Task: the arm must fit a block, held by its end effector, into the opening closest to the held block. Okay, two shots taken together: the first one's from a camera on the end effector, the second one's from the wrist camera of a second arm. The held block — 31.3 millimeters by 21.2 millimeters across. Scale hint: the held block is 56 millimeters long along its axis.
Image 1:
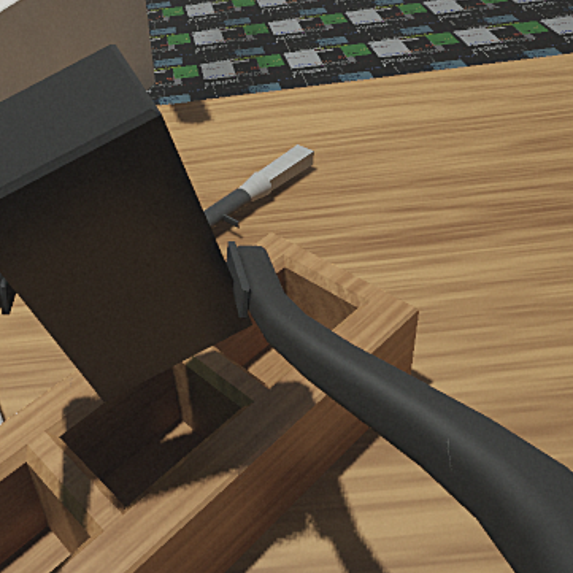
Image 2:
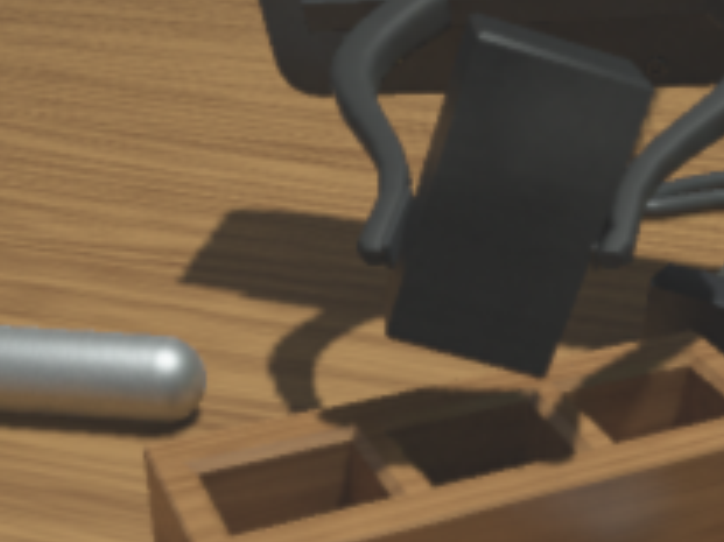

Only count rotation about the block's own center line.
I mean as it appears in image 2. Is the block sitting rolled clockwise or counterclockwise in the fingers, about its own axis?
Counterclockwise
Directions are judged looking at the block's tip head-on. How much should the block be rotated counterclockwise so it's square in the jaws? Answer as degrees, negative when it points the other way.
20
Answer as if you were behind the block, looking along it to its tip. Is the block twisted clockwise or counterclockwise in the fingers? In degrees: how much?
20° counterclockwise
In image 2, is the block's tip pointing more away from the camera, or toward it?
Away
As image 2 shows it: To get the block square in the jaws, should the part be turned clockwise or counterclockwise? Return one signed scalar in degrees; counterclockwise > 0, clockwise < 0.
-20
